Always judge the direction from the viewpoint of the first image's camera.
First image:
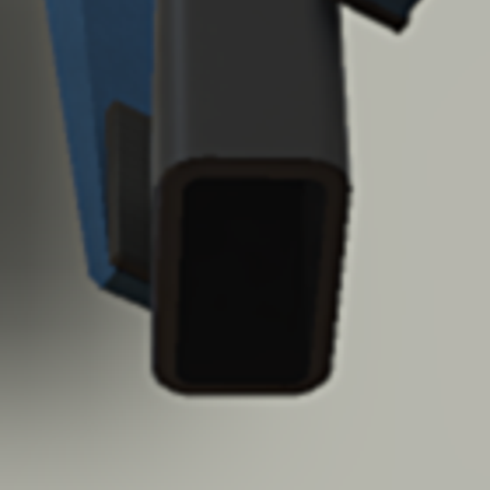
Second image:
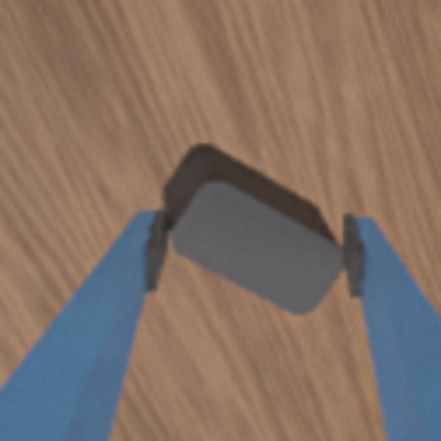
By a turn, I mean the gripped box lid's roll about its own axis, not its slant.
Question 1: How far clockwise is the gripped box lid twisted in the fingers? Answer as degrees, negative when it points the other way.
-31.5
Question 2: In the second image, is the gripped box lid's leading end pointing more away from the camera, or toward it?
Away
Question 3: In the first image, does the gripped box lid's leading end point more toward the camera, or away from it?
Toward
